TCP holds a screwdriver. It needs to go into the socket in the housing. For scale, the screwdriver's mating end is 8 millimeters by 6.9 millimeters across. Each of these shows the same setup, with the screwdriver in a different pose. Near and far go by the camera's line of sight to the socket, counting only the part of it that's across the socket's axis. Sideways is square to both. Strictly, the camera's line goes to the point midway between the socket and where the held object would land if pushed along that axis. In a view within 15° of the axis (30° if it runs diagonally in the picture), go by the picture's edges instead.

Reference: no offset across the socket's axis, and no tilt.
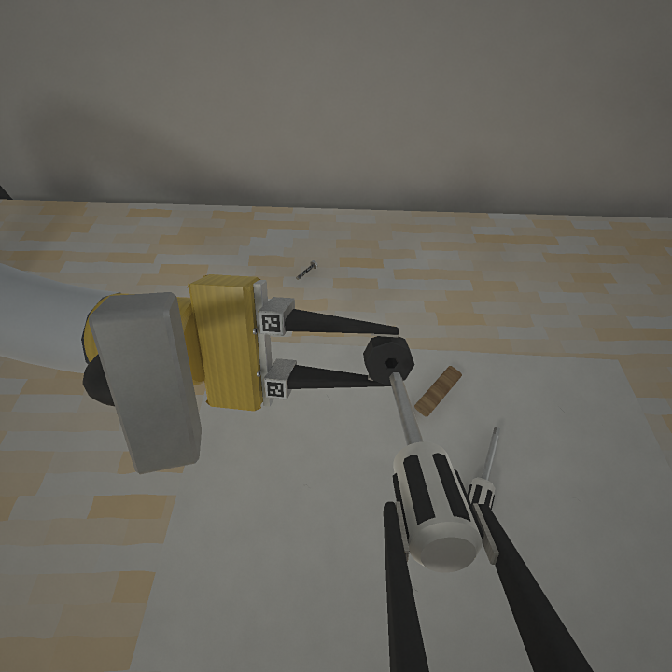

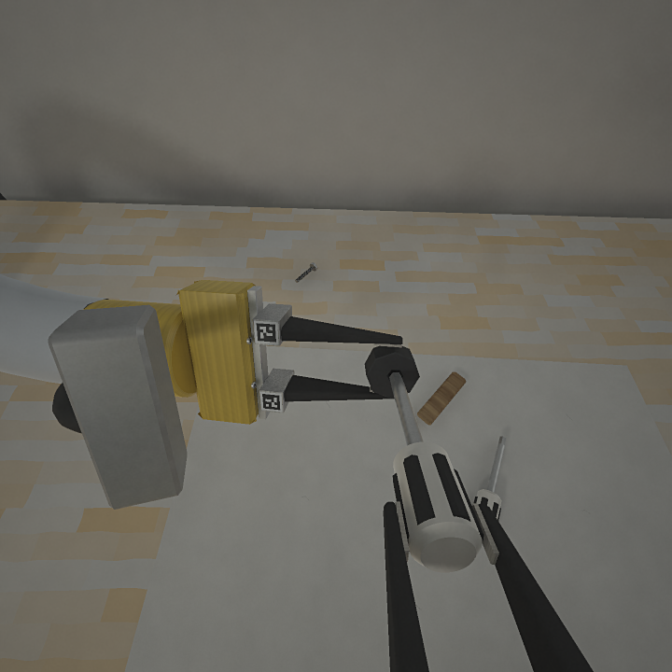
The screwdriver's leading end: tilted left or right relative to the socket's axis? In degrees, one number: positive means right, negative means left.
0

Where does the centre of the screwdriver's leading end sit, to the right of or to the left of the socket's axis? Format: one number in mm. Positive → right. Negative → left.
0

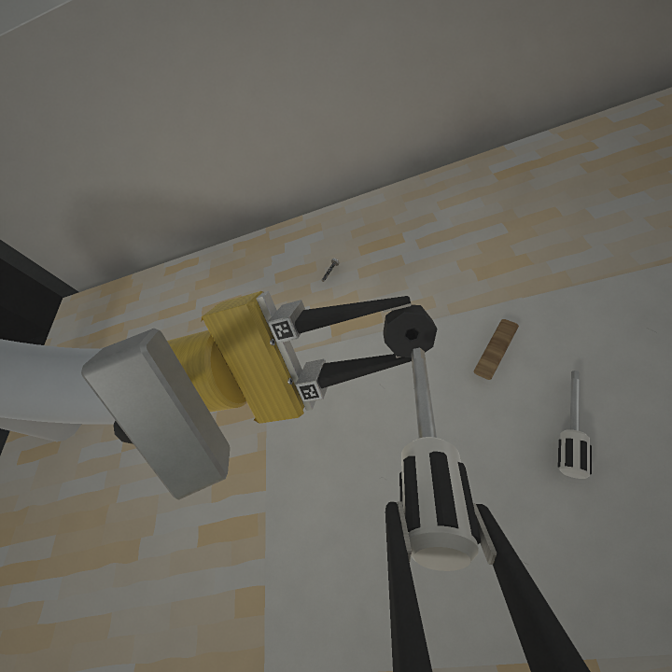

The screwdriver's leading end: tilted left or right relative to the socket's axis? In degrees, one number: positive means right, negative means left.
8
